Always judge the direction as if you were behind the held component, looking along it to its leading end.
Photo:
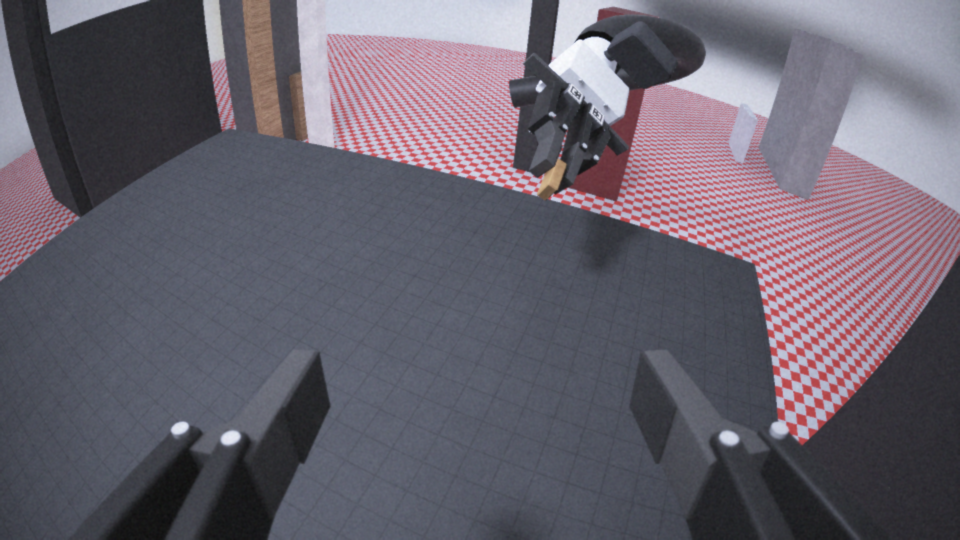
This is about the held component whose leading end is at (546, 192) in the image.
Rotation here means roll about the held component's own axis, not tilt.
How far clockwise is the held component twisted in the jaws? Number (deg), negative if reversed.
10

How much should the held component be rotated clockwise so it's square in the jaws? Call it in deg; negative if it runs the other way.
-10
